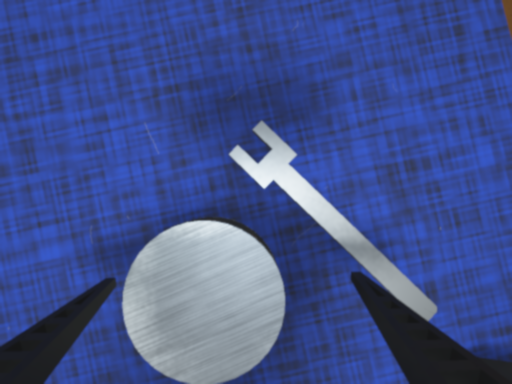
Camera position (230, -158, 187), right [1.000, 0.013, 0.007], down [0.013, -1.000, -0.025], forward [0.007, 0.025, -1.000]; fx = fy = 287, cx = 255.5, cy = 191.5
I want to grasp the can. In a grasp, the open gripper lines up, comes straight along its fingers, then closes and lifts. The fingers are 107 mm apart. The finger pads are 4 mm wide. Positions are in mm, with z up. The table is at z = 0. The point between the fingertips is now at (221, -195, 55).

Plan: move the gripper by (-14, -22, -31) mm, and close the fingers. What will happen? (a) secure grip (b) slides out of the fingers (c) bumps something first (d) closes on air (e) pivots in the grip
a

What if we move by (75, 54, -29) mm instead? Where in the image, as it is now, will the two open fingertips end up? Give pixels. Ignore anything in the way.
(277, 170) and (466, 166)

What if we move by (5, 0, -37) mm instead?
(154, 263) and (337, 258)
